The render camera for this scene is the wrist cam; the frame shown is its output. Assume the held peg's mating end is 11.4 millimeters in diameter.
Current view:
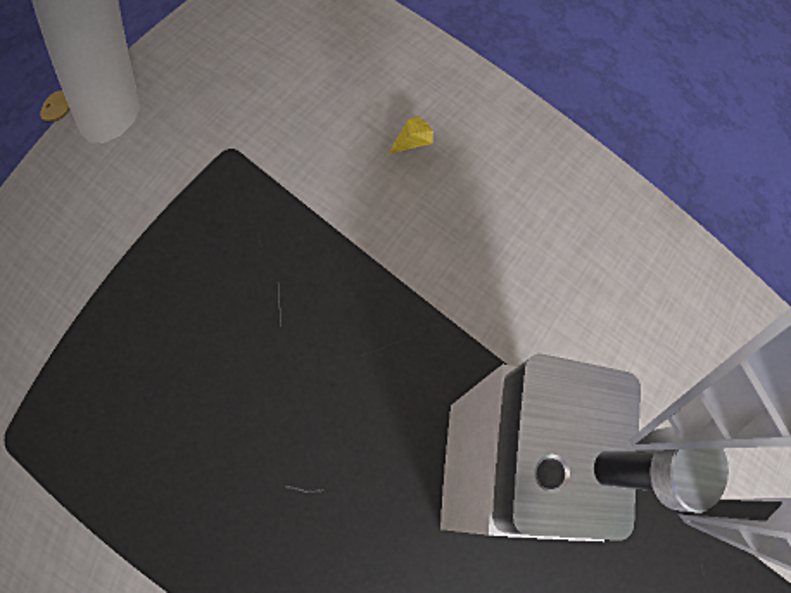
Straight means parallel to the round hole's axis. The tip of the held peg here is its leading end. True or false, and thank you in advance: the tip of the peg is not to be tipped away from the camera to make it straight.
False
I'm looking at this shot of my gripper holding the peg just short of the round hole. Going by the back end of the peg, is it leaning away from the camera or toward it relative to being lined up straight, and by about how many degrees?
Away from the camera, 6°
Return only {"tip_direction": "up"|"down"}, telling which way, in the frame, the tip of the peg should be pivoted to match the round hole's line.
{"tip_direction": "down"}
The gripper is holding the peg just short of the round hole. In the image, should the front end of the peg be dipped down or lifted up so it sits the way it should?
down
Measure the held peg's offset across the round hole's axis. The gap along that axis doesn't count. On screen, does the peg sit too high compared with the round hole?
No
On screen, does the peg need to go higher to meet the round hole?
Yes
